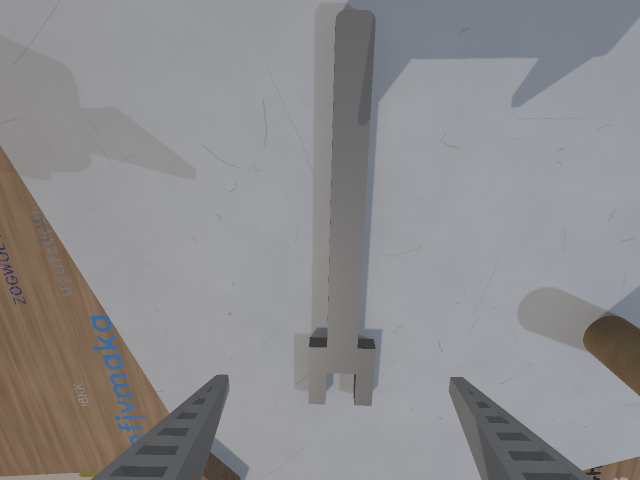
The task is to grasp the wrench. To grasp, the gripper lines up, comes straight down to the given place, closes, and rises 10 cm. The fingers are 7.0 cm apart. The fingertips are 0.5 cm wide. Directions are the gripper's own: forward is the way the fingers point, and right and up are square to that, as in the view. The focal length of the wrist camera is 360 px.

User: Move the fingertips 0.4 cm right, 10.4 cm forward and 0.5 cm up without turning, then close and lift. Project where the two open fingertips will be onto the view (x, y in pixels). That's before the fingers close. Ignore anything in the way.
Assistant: (282, 255) and (401, 255)

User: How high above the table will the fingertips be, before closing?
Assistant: 1.7 cm

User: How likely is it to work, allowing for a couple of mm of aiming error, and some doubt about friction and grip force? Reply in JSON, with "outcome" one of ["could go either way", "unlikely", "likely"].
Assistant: {"outcome": "unlikely"}

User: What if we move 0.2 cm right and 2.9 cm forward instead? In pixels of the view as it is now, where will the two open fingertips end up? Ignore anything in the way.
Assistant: (253, 332) and (431, 333)

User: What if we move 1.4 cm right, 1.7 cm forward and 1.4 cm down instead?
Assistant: (279, 383) and (468, 385)

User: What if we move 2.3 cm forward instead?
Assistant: (245, 340) and (429, 341)

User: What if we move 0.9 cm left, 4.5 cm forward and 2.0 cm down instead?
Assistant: (239, 350) and (394, 351)

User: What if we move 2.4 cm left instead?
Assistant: (153, 381) and (371, 383)

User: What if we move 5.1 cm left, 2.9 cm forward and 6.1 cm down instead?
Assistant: (145, 448) and (300, 451)

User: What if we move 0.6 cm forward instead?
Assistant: (234, 368) and (443, 370)

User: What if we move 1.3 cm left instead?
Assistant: (189, 381) and (408, 383)
